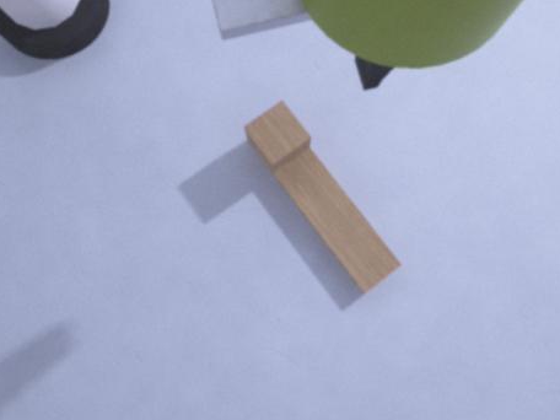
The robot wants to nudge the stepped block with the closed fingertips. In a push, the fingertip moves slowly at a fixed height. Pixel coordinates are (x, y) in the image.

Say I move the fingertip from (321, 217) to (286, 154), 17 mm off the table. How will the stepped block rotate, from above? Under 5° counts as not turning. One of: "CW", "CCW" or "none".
none
